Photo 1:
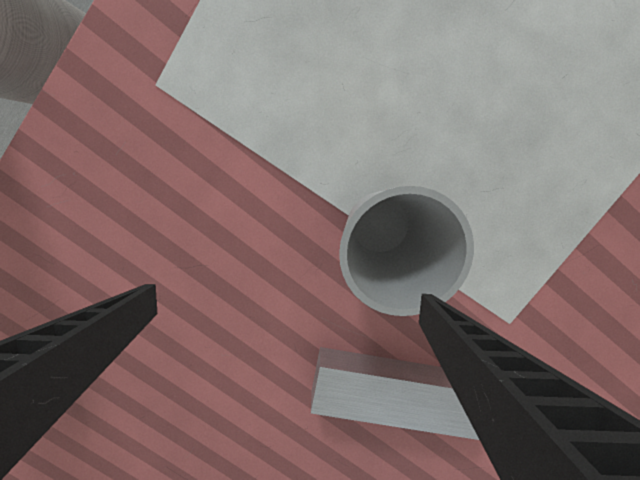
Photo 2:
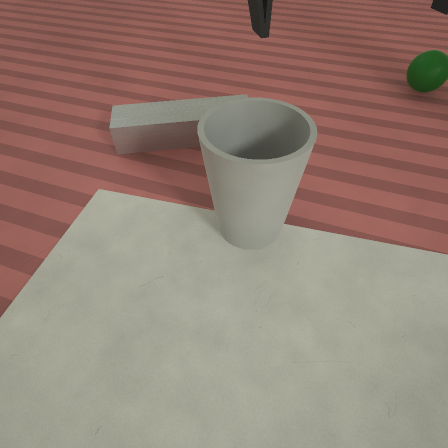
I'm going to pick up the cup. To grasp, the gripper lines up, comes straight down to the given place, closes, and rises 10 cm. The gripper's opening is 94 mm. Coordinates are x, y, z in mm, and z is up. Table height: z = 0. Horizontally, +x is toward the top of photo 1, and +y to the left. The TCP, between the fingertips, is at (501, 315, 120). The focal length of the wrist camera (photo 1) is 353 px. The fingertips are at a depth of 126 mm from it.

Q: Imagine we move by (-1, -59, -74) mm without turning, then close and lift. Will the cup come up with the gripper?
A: Yes.

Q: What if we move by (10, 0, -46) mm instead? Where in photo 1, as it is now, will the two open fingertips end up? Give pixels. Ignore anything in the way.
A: (198, 242) and (395, 249)

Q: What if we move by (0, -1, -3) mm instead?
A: (162, 296) and (420, 305)

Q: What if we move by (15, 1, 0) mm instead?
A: (150, 258) and (420, 267)

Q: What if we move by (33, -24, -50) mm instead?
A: (248, 194) and (446, 201)

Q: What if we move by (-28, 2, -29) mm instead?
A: (187, 332) and (393, 339)

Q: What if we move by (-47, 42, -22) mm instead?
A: (95, 379) and (305, 386)

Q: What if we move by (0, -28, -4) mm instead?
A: (237, 295) and (493, 304)

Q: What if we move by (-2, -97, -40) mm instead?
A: (403, 271) and (603, 278)
